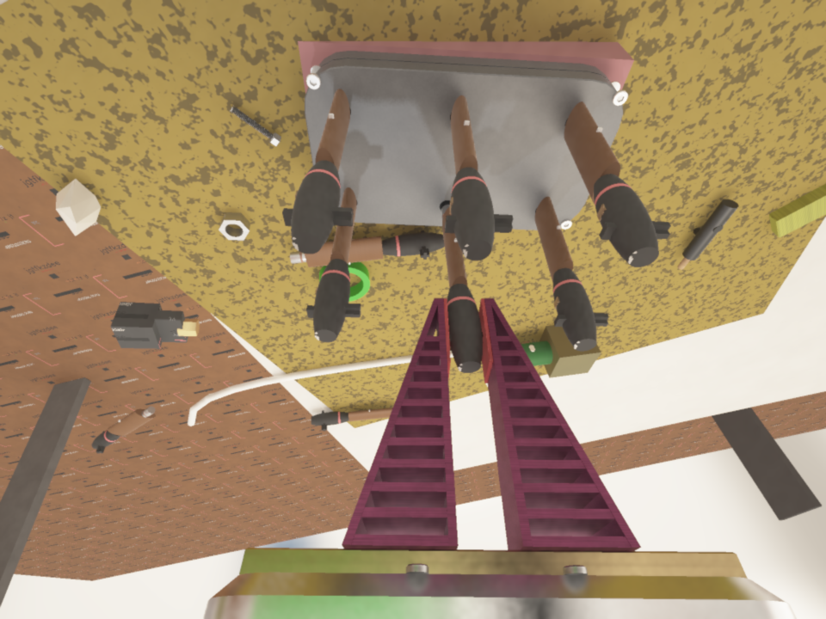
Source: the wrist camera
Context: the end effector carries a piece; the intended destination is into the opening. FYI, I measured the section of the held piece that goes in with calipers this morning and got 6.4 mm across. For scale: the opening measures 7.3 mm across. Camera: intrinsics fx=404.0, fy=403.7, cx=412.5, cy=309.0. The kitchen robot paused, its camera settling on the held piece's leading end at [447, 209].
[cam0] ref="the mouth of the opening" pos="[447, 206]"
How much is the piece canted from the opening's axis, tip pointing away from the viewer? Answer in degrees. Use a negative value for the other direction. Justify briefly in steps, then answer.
If it were straight, the piece would be seen about 37° from end-on
It's seen about 38° from end-on
Its rear end leans 38 - 37 = 1° away from the viewer, so its tip points toward the viewer
=> -1

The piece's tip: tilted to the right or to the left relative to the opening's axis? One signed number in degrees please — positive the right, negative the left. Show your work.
Tip at [447, 209]
50 mm back along its center line: [458, 287]
If it were straight, that would be at [453, 287]
The difference has a component of 4.9 px to the right
At about 2.52 px/mm, that's 4.9 / 2.52 = 1.9 mm
Its rear end leans asin(1.9 / 50) = 2° that way, so its tip points to the left
=> -2
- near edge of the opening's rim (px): [446, 200]
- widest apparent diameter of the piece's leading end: 13 px
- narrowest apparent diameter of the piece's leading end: 11 px
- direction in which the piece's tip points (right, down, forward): [-0.03, -0.78, 0.63]
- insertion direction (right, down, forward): [0.01, -0.77, 0.64]
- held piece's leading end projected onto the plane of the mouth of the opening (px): [447, 207]
